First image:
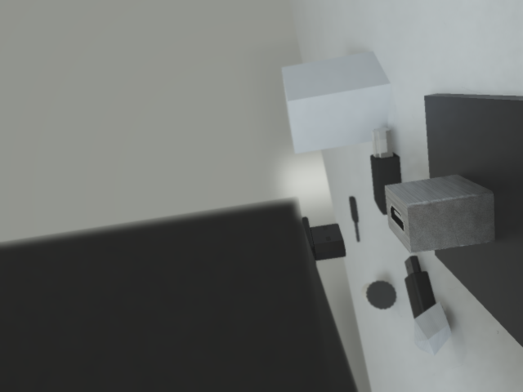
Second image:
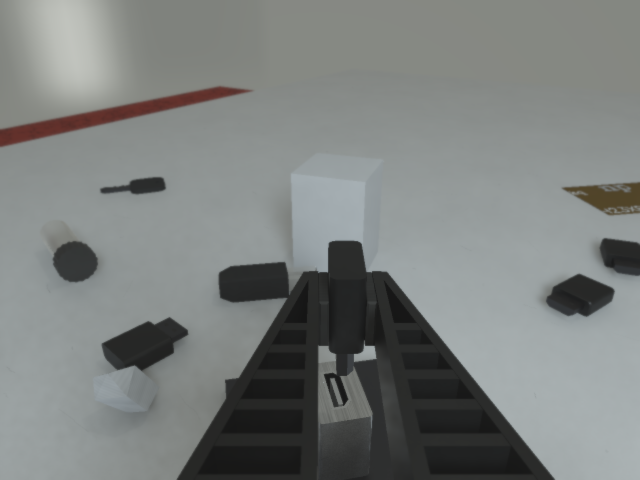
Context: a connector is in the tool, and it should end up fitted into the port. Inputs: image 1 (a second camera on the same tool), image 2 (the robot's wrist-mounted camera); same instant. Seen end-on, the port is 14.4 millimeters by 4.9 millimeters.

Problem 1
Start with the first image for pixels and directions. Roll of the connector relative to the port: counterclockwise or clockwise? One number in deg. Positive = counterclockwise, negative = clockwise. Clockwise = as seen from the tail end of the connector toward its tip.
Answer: -12
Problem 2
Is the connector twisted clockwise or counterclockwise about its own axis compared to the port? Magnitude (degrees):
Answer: clockwise, 12°
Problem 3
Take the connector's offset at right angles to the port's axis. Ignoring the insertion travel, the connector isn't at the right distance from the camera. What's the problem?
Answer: It's too close to the camera.
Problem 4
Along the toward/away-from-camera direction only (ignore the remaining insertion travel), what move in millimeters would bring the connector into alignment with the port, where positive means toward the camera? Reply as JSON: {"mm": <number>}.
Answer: {"mm": -8.7}
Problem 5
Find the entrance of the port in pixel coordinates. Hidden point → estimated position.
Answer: (396, 217)
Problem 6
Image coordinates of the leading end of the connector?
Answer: (341, 237)
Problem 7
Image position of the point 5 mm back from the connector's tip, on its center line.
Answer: (325, 239)
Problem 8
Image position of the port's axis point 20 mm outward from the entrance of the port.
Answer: (335, 226)
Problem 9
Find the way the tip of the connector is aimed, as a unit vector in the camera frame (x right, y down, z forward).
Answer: [0.98, -0.15, -0.08]
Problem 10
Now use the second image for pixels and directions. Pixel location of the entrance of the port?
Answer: (336, 388)
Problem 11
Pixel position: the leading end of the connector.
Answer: (344, 358)
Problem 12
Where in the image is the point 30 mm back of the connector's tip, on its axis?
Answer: (346, 260)
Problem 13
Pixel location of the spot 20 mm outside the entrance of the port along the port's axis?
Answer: (337, 335)
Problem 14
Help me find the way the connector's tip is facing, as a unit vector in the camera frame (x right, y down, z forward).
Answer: [0.00, 0.90, 0.44]
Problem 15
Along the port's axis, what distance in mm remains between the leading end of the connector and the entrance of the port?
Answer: 19.4 mm
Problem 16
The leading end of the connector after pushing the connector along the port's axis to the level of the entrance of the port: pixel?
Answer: (342, 412)
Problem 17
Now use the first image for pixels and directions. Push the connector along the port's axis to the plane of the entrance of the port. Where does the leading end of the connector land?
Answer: (405, 228)
